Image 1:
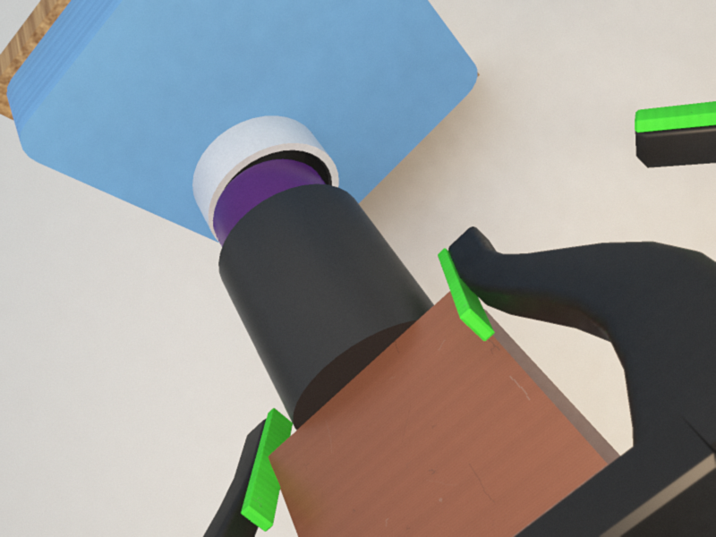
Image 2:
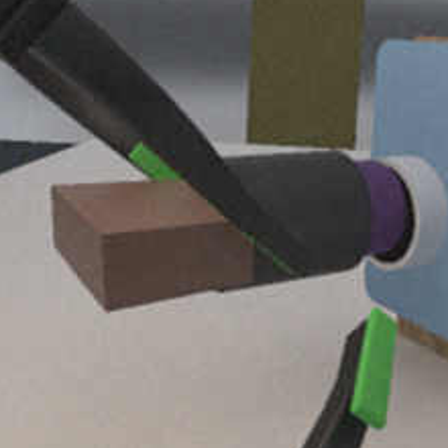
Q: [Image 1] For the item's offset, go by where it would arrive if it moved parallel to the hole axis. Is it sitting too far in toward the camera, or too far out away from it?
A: Too far in toward the camera
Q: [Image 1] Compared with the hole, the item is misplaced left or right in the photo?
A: Left
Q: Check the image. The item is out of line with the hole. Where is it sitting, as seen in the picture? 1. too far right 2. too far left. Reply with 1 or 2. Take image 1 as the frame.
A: 2
